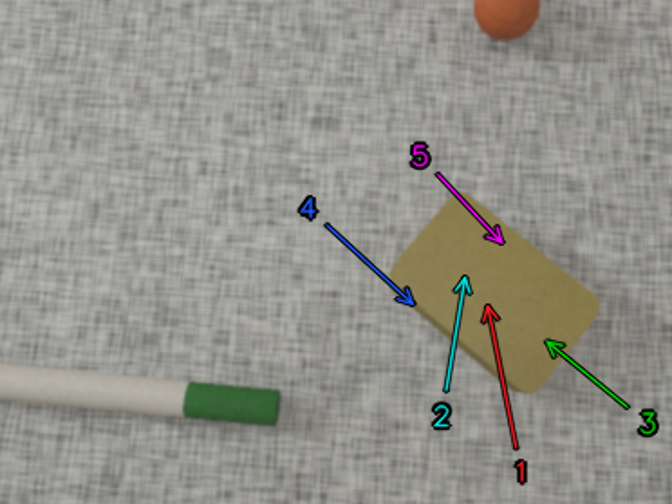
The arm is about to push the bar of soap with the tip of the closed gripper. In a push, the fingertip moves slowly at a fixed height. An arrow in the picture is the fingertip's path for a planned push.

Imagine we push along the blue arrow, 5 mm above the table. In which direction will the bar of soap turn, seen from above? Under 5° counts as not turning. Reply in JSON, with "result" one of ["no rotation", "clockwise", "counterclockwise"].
{"result": "counterclockwise"}
